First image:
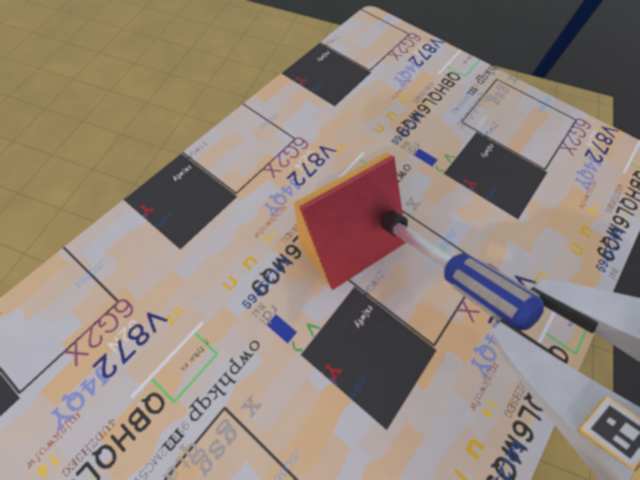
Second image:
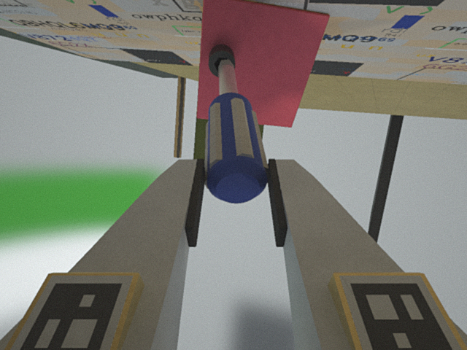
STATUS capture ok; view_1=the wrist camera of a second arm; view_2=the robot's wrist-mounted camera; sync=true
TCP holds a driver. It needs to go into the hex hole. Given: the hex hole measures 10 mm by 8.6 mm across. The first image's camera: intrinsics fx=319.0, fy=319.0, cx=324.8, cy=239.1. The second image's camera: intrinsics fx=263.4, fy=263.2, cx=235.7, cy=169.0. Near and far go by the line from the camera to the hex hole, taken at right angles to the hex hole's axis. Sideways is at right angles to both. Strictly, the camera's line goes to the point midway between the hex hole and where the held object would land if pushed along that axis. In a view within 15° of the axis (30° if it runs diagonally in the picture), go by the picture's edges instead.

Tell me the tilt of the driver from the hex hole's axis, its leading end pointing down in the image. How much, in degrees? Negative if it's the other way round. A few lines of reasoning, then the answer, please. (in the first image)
Leading end at [397, 228]
50 mm back along its center line: [448, 262]
If it were straight, that would be at [449, 261]
The difference has a component of 0.6 px down in the image
At about 1.61 px/mm, that's 0.6 / 1.61 = 0.4 mm
Its tail end leans asin(0.4 / 50) = 0° that way
Answer: 0
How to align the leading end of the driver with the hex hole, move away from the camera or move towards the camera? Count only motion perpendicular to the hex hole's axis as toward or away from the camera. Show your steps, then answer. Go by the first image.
The first image: leading end at [397, 228], hex hole at [399, 226]
The second image: leading end at [225, 66], hex hole at [221, 65]
Let g be the gap along the axis, d the offset away from the first image's camera, and s the offset downward in the first image
s ≈ 1.9 mm
In the first image it looks -1.0 mm out along the axis: 0.77 g + 0.64 d = -1.0
In the second image it looks 0.8 mm out along the axis: 0.35 g - 0.84 d - 0.41 s = 0.8
Solving: g = 0.2 mm, d = -1.8 mm
Answer: Away
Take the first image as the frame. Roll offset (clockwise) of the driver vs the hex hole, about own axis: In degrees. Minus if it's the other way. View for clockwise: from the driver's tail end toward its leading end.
-15
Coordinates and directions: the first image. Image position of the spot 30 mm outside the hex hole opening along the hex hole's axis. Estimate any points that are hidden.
[428, 245]
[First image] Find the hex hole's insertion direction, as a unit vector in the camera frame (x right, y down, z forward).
[-0.49, -0.45, 0.75]
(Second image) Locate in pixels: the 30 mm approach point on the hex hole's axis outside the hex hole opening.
[222, 86]
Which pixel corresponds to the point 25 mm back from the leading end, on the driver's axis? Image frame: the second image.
[227, 83]
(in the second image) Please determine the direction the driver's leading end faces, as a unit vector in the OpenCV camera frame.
[-0.07, -0.68, 0.73]
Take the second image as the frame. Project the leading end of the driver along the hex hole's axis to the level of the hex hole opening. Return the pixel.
[225, 66]
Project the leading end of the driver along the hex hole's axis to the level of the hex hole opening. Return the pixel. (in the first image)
[397, 228]
